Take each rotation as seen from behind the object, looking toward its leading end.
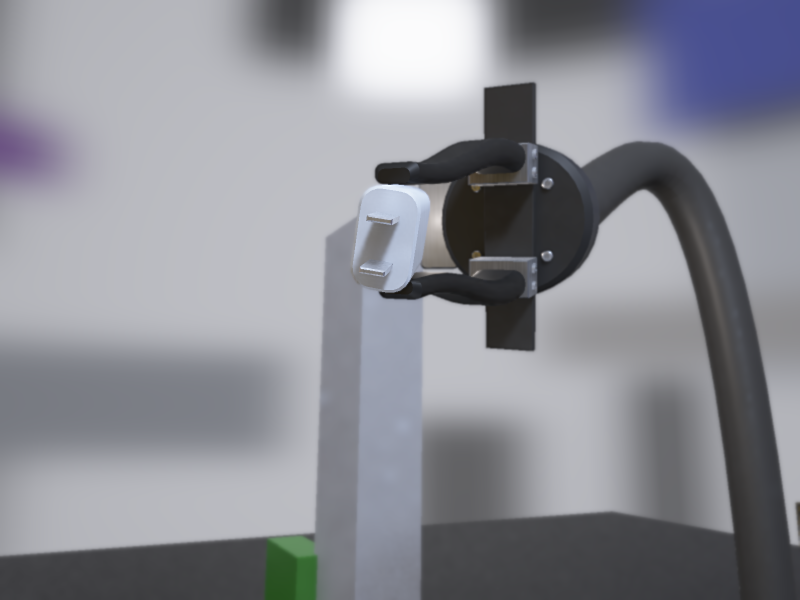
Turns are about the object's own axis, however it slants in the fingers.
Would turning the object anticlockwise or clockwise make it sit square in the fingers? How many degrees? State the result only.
10° clockwise
